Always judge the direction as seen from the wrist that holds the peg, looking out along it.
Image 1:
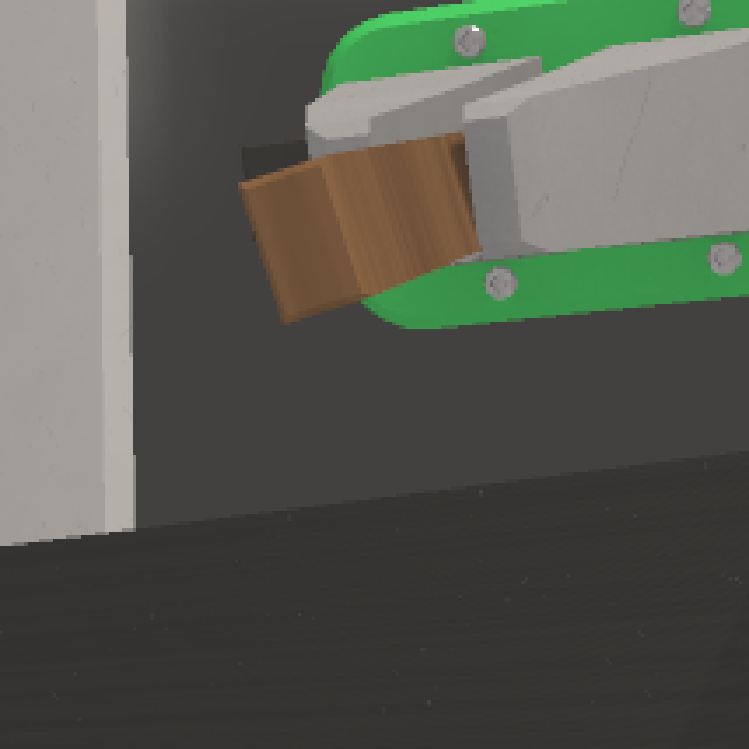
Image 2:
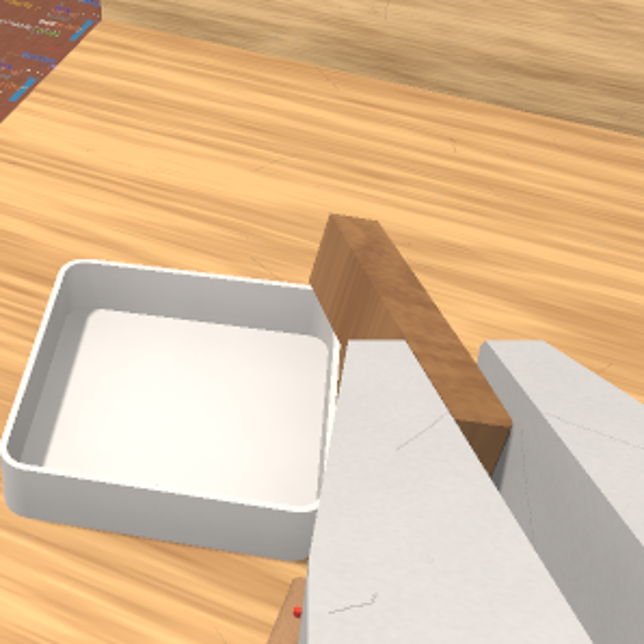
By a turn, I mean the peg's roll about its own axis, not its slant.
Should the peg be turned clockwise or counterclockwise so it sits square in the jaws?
Counterclockwise
